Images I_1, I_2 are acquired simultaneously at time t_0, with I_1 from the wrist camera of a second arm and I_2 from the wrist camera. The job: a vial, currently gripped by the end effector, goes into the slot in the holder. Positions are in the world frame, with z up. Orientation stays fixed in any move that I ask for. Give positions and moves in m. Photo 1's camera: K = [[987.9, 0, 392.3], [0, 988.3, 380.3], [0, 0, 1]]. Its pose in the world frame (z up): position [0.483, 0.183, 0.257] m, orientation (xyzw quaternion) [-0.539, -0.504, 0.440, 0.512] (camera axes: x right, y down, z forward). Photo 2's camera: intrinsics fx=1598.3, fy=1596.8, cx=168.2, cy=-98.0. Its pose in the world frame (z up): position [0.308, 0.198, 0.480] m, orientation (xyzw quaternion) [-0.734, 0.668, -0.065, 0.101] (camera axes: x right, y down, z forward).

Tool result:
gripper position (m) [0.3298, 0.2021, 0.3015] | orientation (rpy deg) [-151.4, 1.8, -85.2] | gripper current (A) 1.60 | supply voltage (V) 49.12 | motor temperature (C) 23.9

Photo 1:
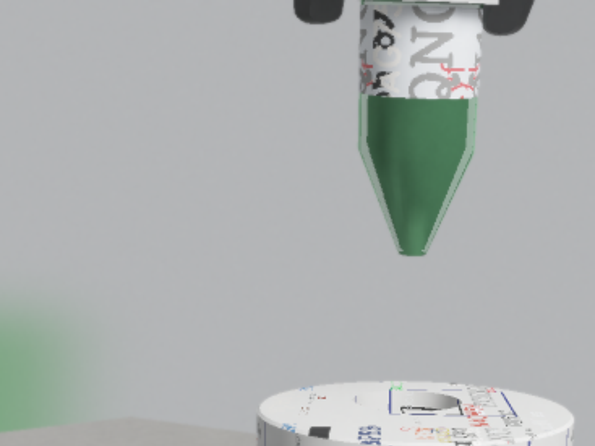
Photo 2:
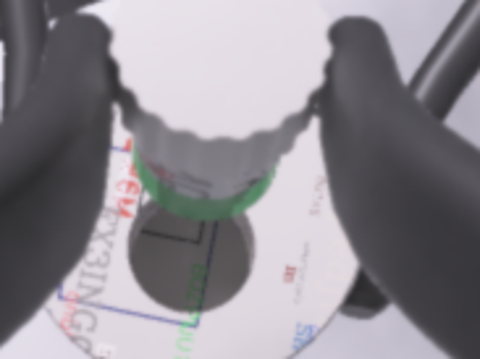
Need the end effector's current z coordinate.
0.3015
